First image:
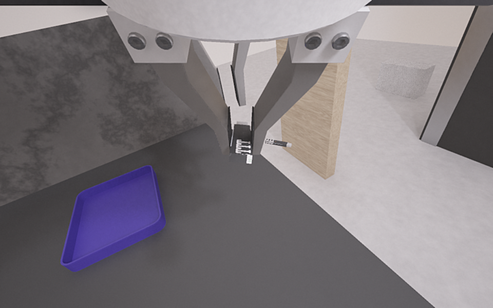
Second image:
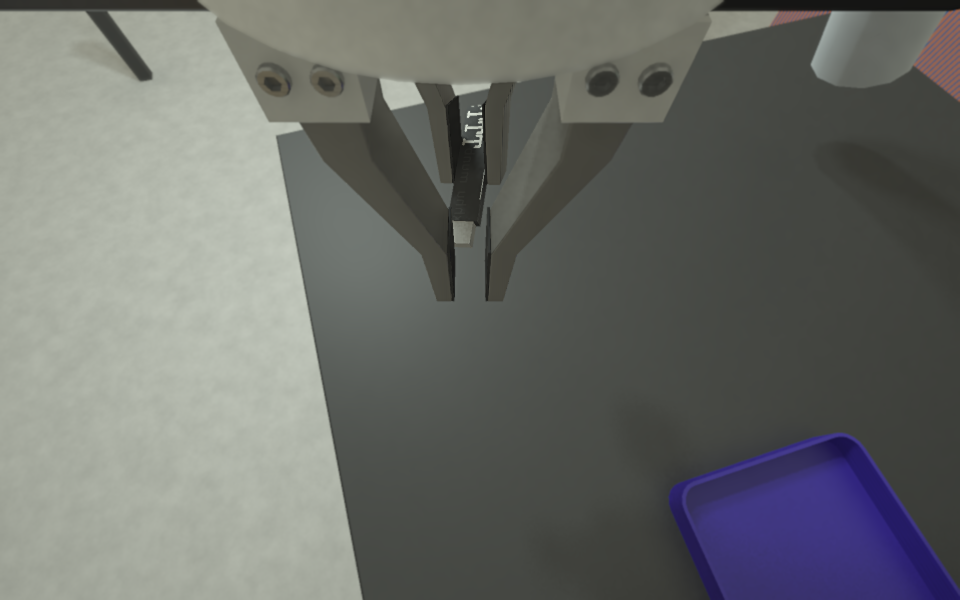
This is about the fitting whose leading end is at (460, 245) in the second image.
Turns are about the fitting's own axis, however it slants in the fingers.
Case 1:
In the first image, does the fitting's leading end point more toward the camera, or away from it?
away
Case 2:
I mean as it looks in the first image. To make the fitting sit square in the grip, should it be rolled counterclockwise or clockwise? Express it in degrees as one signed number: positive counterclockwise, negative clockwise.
5
